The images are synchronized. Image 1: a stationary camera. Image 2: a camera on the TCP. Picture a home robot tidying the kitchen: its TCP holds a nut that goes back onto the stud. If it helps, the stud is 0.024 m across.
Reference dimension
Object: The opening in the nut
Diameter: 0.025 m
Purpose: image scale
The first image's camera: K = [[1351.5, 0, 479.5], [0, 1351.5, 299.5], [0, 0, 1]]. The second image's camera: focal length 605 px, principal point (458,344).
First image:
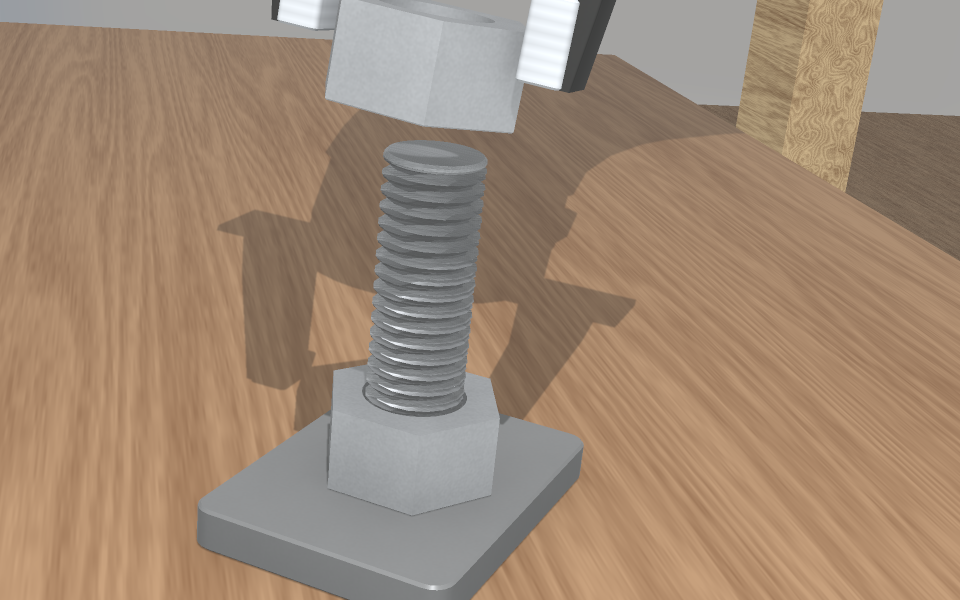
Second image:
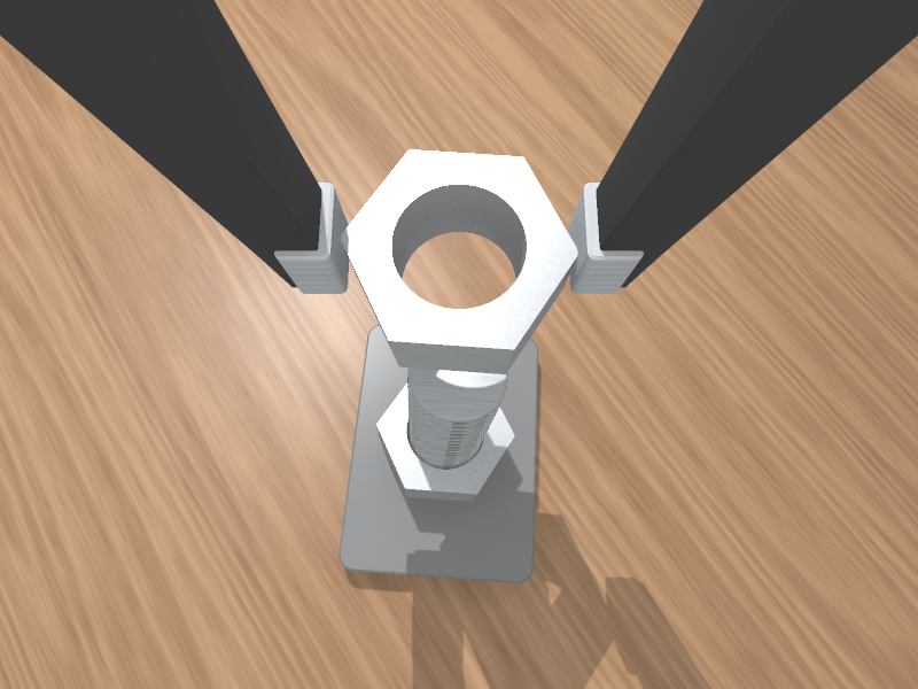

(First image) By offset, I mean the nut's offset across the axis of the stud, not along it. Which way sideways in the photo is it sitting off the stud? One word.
left
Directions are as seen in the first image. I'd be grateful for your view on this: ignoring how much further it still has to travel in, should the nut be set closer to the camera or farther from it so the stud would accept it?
farther
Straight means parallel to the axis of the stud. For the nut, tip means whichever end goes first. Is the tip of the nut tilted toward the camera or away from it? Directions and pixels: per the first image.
toward
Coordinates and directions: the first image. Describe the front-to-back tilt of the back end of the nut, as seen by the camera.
Leaning away from the camera
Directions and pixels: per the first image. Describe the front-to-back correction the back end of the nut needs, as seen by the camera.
Leaning toward the camera
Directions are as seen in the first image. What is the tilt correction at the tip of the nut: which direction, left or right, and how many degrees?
Right, 6°
